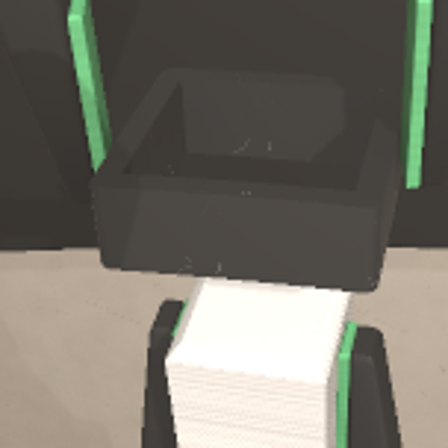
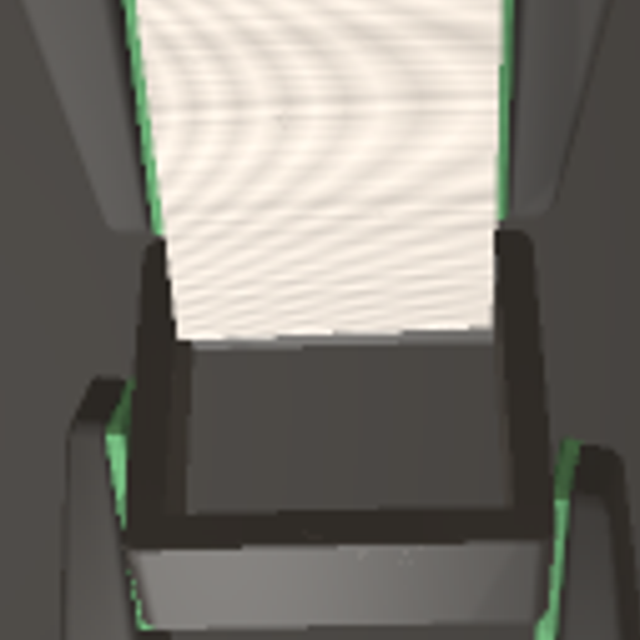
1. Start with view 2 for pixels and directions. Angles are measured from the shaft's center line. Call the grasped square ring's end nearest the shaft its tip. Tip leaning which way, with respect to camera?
Toward the camera.

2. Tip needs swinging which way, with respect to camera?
Away from the camera.

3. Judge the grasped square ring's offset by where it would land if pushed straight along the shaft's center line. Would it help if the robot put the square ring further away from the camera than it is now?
No

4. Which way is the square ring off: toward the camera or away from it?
Away from the camera, 2.8 mm.
